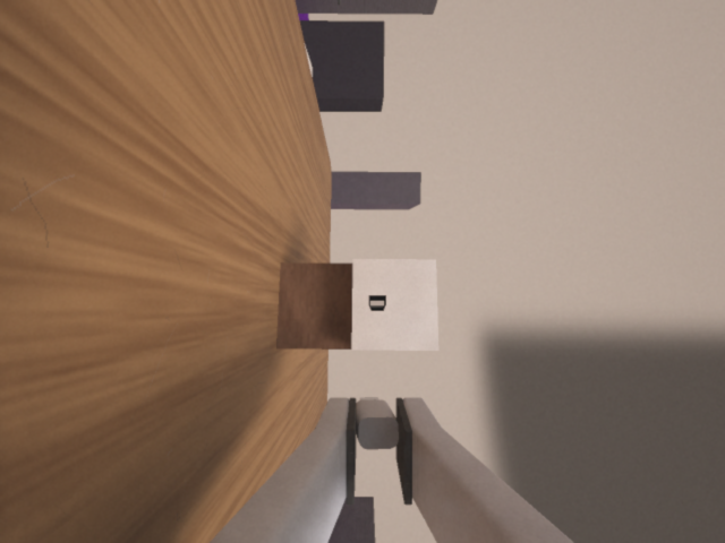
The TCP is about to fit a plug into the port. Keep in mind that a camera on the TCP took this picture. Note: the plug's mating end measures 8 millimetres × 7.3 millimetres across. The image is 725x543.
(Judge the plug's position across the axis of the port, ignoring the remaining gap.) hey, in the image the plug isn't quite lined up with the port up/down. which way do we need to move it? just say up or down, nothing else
up
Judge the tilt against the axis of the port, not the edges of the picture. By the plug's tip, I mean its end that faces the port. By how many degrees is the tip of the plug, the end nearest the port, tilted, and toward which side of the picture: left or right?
4.1° to the left
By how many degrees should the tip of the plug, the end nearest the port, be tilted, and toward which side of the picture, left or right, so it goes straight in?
4.1° to the right
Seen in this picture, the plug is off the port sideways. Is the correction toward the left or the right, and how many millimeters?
Toward the right, 4.2 mm
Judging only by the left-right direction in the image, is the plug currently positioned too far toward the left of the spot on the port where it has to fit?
Yes
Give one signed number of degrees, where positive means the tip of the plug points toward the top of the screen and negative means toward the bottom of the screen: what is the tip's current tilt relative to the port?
2.3
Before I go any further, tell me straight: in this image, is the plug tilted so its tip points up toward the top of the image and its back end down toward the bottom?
Yes
